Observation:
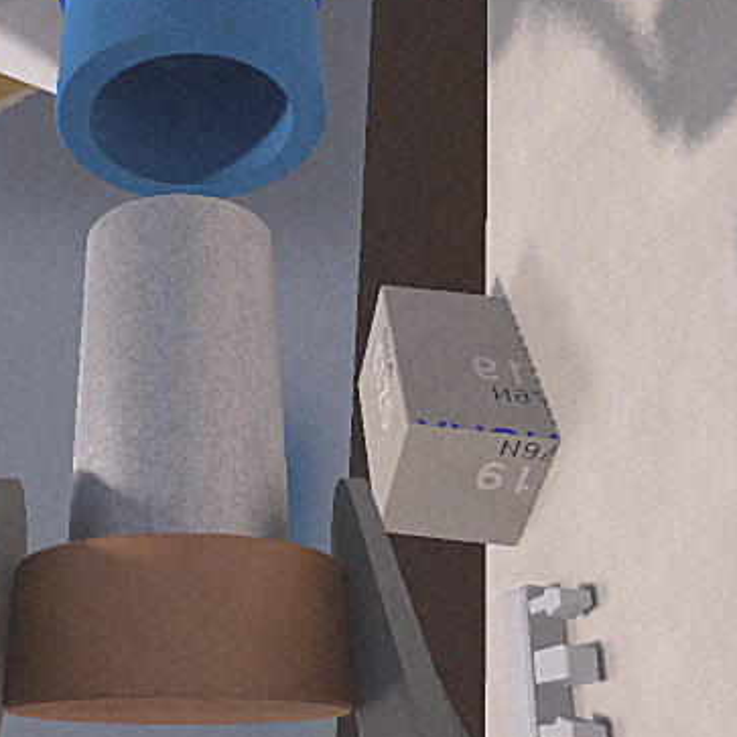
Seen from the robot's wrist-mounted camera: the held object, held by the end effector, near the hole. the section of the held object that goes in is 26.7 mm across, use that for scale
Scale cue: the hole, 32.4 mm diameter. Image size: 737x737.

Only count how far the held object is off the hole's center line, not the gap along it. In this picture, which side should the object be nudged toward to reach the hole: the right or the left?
It should be nudged toward the right.

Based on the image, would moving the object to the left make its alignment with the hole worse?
Yes

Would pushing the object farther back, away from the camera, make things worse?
No

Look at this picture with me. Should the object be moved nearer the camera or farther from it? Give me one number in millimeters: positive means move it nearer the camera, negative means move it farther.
-1.1 mm
